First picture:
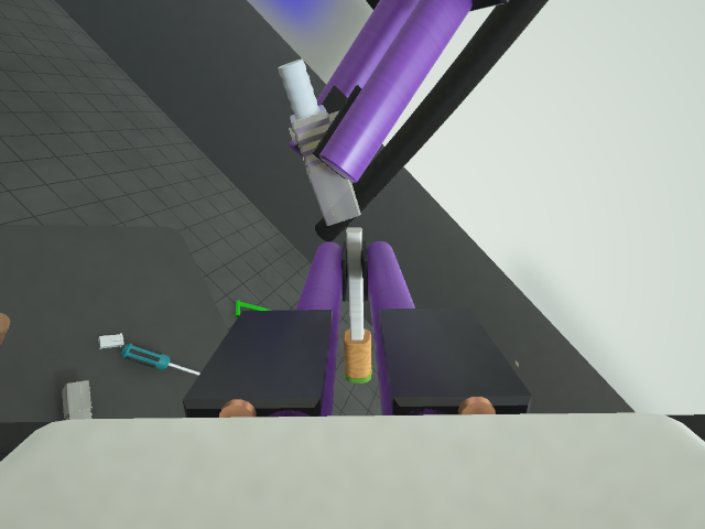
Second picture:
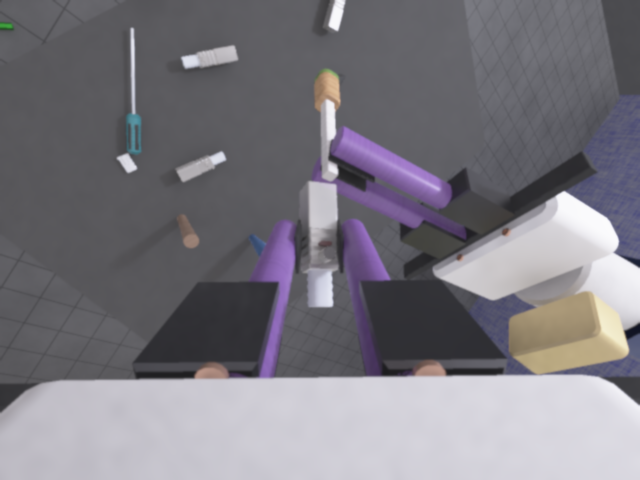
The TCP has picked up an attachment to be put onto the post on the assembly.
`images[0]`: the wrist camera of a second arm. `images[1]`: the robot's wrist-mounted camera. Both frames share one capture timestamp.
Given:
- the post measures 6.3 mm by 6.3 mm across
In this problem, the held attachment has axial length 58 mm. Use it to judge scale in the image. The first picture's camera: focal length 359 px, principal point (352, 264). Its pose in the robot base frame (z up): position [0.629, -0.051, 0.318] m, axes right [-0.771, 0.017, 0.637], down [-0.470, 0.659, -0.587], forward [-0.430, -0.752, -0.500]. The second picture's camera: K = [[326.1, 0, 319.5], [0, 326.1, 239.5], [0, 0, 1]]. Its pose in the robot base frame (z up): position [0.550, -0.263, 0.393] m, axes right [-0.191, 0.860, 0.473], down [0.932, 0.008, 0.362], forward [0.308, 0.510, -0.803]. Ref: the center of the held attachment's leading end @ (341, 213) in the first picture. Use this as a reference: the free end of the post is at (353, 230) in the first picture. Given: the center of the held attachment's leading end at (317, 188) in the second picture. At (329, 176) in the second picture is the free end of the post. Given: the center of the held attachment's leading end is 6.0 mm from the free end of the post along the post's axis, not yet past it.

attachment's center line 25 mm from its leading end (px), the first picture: (322, 158)
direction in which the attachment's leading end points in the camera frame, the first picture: [0.28, 0.78, 0.56]
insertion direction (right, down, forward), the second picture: [-0.01, -0.86, 0.52]
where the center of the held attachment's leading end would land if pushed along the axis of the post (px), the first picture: (342, 226)

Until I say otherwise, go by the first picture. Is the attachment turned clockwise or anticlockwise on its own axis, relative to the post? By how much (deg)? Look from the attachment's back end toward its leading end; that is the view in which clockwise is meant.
anticlockwise, 14°

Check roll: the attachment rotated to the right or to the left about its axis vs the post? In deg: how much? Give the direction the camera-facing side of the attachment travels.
right, 14°
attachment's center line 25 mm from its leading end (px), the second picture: (318, 236)
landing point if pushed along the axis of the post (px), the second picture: (317, 179)

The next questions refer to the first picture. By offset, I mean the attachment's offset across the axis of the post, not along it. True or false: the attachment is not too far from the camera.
False

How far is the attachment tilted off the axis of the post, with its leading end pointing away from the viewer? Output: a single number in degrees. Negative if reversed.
8
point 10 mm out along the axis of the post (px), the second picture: (330, 191)
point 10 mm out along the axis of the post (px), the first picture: (353, 207)

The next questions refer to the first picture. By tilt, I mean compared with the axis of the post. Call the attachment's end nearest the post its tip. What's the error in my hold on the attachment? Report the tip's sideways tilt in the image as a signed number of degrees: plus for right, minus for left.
15°

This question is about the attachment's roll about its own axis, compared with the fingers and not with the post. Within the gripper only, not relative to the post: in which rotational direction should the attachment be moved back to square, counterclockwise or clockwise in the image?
Counterclockwise

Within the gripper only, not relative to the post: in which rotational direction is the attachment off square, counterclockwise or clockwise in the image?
Clockwise
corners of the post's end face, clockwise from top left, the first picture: (347, 227), (361, 227), (360, 232), (345, 232)
